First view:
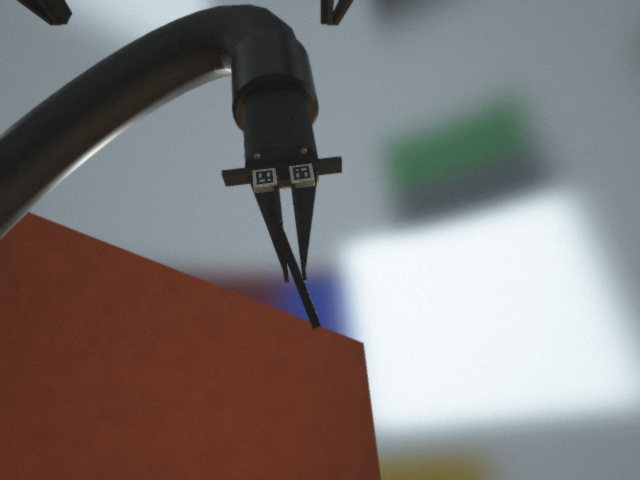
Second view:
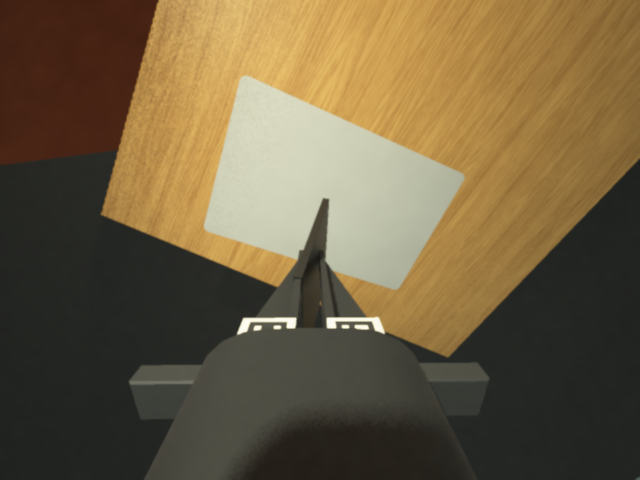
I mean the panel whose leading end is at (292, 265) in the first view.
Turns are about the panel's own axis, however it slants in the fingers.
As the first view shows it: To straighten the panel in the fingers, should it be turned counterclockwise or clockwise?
Clockwise

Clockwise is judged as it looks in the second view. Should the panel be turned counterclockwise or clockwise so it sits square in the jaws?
Counterclockwise

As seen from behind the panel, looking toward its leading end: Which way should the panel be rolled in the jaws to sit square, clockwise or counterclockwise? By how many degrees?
14 degrees counterclockwise

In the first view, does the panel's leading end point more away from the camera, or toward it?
Toward

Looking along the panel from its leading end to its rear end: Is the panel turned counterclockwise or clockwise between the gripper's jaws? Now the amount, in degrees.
14 degrees counterclockwise
